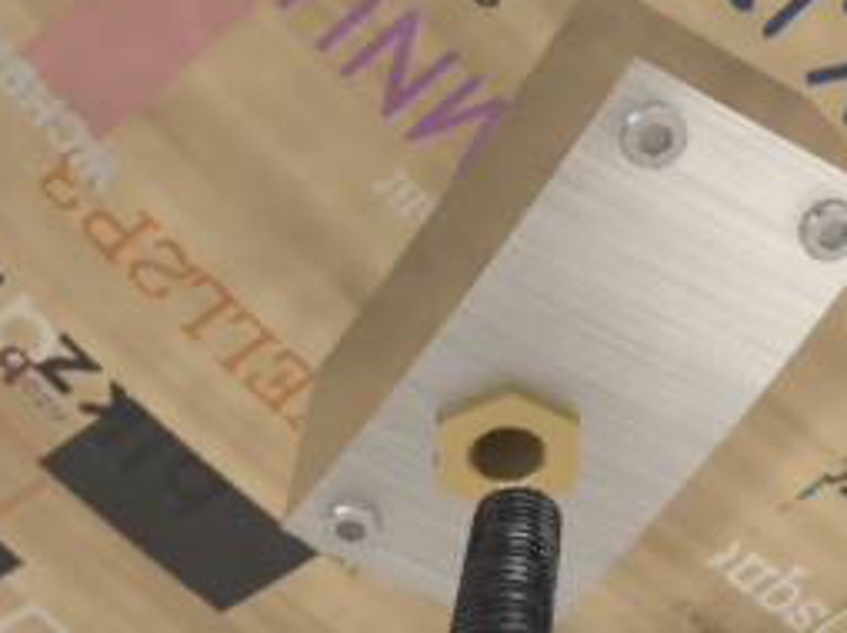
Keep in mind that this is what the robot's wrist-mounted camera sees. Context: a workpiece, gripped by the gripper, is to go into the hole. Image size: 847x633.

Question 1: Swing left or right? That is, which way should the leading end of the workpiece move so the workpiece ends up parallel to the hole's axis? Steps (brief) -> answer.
Leading end at (518, 518)
10 mm back along its center line: (505, 602)
If it were straight, that would be at (524, 612)
The difference has a component of 18.8 px left
At about 16.95 px/mm, that's 18.8 / 16.95 = 1.1 mm
Its rear end leans asin(1.1 / 10) = 6° that way, so its leading end points right
Answer: Left
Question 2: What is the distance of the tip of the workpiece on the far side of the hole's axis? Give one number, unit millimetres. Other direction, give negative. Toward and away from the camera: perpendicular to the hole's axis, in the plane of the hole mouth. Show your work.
Leading end at (518, 518), hole at (507, 457)
Gap along the axis ≈ 35.6 mm
Pushed straight in, it lands at (501, 287)
Its miss has a component of 170.5 px towards the camera
Scale that way ≈ 8.4 px/mm
Offset = 170.5 / 8.4 = 20.3 mm
Answer: -20.3
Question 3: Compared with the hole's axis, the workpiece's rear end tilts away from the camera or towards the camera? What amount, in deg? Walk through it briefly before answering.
If it were straight, the workpiece would be seen about 39° from end-on
It's seen about 34° from end-on
Its rear end leans 39 - 34 = 5° towards the camera, so its leading end points away from the camera
Answer: 5 degrees towards
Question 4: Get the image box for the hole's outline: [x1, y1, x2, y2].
[471, 430, 543, 484]
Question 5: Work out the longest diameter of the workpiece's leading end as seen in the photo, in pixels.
87
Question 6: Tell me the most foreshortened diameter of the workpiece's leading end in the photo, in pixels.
66
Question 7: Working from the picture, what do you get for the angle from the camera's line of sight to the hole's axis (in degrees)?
36
